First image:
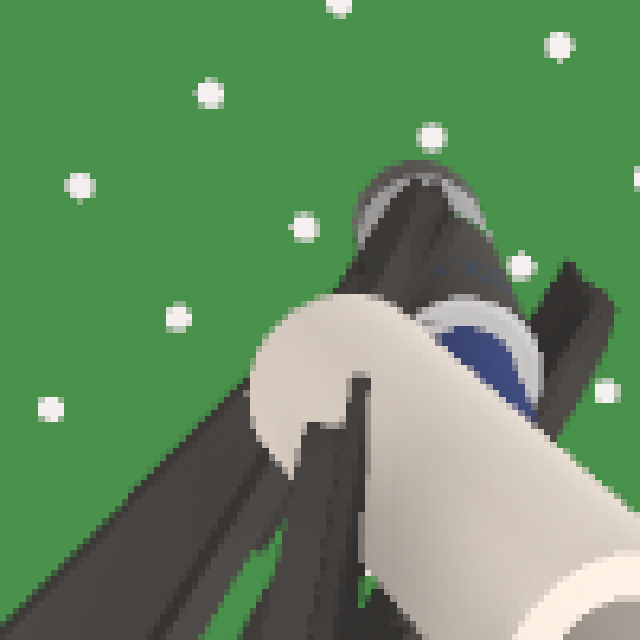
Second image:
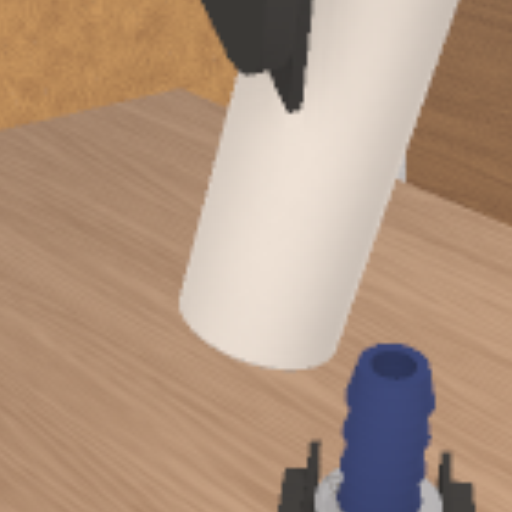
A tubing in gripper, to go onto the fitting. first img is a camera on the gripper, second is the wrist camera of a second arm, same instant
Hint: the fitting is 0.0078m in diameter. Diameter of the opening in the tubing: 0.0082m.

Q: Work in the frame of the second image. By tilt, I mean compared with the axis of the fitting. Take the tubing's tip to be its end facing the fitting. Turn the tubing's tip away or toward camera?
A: away
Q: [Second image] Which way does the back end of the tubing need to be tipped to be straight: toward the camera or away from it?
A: The back end needs to be tipped toward the camera.
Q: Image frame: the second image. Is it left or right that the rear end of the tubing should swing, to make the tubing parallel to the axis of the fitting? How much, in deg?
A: Left, 14°
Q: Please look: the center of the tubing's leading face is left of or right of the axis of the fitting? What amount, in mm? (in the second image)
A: Left, 11.2 mm
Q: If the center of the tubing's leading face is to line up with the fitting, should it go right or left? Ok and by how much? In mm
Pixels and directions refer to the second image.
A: Right, 11.2 mm
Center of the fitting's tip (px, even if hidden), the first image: [485, 440]
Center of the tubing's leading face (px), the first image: [341, 387]
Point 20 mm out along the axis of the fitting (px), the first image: [516, 541]
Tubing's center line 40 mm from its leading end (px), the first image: [566, 615]
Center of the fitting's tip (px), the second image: [394, 364]
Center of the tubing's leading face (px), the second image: [258, 324]
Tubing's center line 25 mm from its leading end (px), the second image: [351, 20]
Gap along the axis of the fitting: 3.4 mm
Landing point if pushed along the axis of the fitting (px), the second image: [258, 358]
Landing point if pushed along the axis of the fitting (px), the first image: [339, 372]
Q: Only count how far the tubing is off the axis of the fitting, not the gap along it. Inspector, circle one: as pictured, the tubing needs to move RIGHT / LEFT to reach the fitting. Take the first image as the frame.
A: Right
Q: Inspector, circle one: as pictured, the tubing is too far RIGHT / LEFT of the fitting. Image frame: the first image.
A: Left
